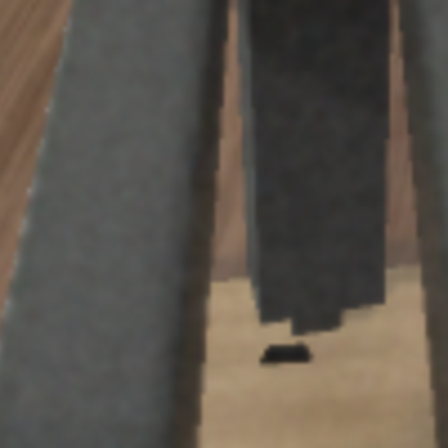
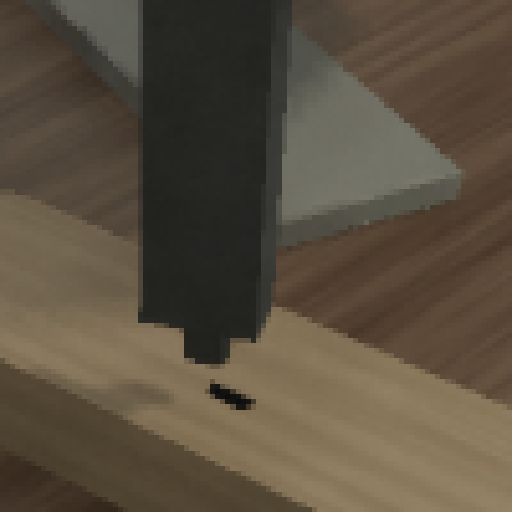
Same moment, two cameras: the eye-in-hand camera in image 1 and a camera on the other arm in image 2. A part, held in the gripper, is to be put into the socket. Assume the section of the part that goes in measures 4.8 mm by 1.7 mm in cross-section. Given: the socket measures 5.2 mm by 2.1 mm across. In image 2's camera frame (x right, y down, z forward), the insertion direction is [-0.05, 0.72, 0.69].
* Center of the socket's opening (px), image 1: (286, 353)
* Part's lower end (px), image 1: (315, 326)
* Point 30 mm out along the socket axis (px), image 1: (234, 118)
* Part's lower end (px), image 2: (205, 359)
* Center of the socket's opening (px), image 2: (229, 397)
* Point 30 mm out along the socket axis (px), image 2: (282, 137)
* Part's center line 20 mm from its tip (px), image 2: (211, 179)
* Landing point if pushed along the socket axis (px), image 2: (200, 385)
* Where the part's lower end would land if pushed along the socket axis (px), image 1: (319, 349)
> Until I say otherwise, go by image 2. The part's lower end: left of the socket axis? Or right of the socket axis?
Left
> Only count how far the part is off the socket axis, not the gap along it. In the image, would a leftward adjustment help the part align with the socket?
No
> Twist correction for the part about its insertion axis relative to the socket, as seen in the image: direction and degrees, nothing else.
clockwise 12.5°
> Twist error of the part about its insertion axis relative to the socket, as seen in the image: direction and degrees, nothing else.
counterclockwise 12.5°
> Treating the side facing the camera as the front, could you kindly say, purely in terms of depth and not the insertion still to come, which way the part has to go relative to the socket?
Toward the front
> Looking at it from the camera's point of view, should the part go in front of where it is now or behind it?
front
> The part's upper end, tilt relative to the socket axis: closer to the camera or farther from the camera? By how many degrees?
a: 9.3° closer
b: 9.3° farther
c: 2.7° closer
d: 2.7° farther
d
